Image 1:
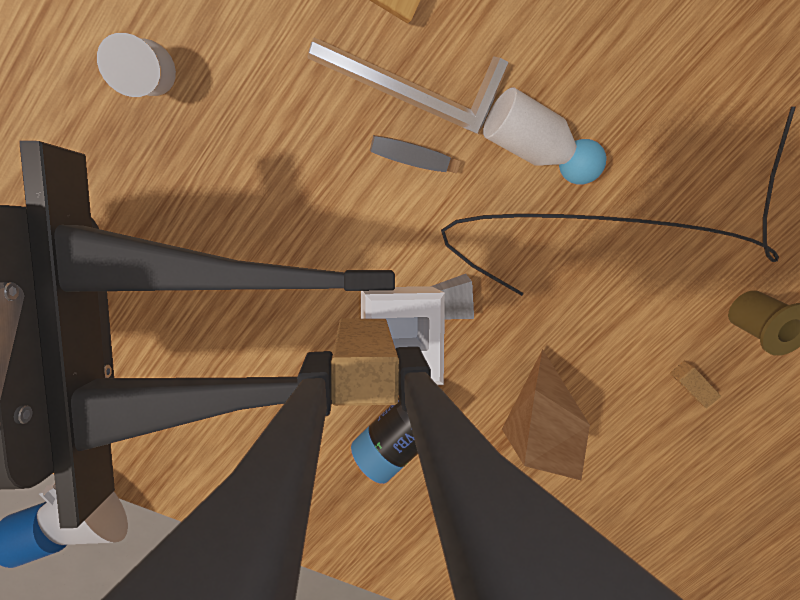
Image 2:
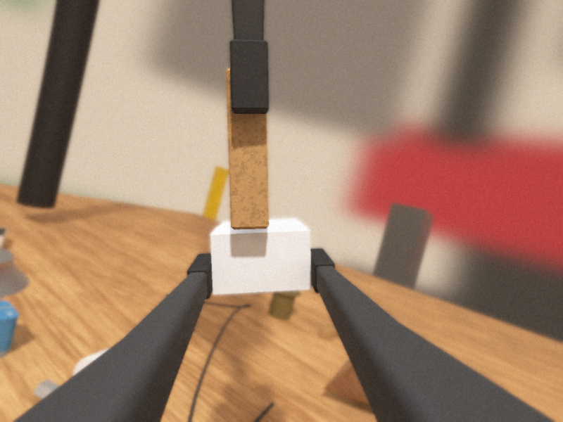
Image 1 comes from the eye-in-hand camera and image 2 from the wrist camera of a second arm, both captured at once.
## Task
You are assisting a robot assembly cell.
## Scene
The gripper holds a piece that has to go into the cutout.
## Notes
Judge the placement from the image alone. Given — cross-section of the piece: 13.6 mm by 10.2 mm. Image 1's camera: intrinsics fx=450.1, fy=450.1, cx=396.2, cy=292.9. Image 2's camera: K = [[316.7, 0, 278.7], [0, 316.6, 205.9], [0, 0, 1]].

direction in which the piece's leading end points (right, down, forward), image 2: [0.01, 0.99, 0.11]
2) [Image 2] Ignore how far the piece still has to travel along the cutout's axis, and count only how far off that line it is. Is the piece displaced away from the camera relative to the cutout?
No
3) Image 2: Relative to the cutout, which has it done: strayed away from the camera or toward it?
toward
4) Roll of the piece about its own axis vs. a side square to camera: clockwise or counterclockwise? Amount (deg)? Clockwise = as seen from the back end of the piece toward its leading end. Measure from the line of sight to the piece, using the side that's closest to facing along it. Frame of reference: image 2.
3° clockwise
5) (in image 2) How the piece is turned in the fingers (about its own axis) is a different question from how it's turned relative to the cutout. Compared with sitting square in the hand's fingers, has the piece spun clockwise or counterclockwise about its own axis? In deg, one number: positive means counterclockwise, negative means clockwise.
-3
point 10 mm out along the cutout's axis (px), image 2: [252, 192]
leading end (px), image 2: [250, 225]
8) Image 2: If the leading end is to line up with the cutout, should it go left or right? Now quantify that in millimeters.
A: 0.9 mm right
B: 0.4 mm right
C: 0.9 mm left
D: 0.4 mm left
A
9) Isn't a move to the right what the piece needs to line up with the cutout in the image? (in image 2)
Yes
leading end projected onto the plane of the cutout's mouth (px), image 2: [250, 227]
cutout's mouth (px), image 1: [406, 334]
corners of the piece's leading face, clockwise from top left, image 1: [342, 320], [383, 320], [383, 349], [342, 349]
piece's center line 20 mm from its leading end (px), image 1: [364, 353]
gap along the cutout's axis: 0.6 mm
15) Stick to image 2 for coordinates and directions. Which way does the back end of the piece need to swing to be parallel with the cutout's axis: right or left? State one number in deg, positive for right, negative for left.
-1
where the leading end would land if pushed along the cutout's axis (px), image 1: [363, 334]
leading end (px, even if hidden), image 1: [363, 334]
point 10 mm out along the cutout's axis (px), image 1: [412, 342]
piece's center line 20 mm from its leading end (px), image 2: [249, 154]
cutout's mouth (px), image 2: [253, 223]
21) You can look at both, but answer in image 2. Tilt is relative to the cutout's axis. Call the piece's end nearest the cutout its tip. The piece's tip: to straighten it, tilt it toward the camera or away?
Toward, by 4°.
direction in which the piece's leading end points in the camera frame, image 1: [-0.08, -0.14, 0.99]
